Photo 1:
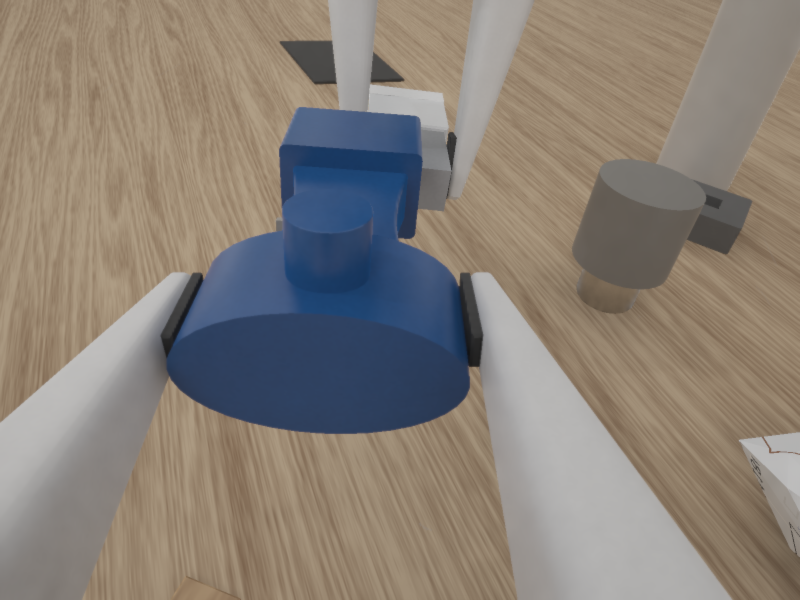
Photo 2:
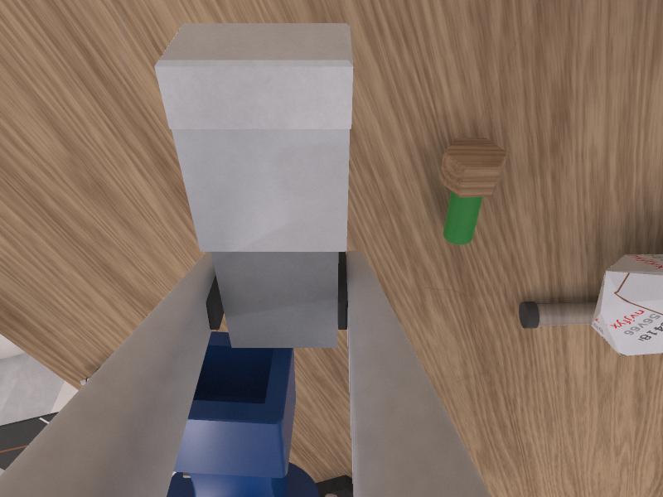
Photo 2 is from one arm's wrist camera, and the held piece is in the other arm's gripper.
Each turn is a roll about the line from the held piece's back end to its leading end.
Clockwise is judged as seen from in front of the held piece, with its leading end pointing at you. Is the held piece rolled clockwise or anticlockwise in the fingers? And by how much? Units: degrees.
4° anticlockwise

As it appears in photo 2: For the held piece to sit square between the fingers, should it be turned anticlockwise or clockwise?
Clockwise
